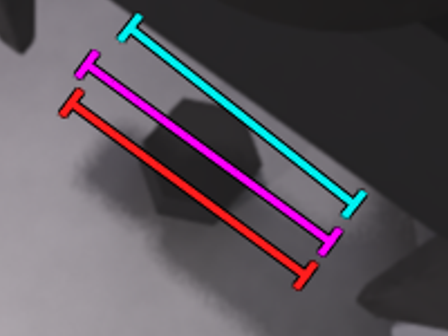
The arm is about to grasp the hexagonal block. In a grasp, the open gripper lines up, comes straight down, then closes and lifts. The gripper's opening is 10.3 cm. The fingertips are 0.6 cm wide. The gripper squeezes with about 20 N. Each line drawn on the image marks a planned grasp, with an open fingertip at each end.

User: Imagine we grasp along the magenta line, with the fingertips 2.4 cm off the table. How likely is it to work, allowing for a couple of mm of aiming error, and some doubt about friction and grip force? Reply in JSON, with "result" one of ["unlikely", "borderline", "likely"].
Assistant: {"result": "likely"}
